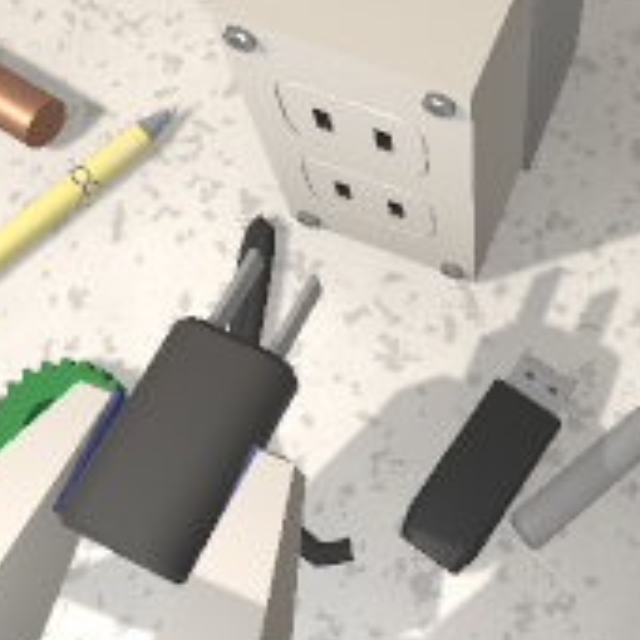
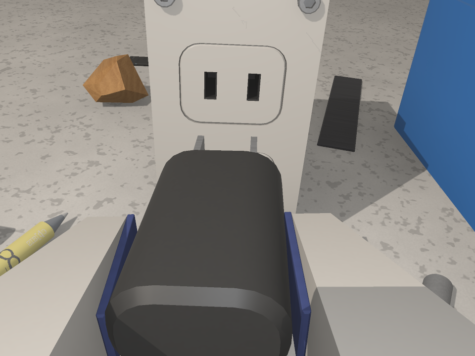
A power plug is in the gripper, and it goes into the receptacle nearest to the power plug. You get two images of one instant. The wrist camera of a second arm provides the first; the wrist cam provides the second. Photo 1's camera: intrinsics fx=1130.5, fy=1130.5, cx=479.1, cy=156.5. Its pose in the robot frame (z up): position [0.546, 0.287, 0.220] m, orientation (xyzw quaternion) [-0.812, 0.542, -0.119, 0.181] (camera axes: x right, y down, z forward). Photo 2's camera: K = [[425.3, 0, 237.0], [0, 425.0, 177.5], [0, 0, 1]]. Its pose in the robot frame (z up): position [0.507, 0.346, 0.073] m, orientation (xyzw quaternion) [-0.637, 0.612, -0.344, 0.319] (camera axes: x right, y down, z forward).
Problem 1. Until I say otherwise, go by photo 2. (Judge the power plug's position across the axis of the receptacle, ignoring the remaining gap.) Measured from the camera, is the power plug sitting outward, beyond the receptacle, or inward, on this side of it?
Outward
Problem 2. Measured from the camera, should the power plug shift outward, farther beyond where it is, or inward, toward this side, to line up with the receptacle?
Inward
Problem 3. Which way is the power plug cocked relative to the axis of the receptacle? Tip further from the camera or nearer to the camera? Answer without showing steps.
further
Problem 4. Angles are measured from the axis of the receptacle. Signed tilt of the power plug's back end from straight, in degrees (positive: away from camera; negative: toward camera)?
-3°
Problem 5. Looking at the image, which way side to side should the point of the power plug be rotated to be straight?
Left
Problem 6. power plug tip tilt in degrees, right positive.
4
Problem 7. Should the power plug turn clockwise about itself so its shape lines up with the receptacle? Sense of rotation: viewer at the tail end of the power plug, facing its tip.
yes
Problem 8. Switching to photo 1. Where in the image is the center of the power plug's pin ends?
x=288, y=267
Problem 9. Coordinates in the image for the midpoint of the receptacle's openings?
x=353, y=130
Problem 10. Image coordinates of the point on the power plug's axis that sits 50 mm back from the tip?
x=140, y=519
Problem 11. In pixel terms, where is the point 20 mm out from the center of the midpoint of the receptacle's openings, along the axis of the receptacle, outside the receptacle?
x=310, y=220
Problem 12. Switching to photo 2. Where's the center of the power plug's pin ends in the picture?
x=227, y=147
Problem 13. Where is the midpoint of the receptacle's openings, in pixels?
x=232, y=86
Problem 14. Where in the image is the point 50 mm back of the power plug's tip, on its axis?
x=202, y=306
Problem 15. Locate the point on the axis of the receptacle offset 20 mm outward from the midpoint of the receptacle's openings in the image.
x=232, y=116
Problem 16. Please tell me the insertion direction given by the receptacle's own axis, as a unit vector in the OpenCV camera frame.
[-0.02, -0.56, 0.83]
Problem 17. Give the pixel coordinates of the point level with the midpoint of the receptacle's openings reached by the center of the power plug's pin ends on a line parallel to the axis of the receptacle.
x=227, y=98
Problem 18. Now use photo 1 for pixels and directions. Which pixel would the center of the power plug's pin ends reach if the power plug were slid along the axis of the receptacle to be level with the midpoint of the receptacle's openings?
x=349, y=137
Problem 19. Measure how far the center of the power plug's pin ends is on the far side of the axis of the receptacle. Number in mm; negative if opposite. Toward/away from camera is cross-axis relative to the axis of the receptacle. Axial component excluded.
4.0
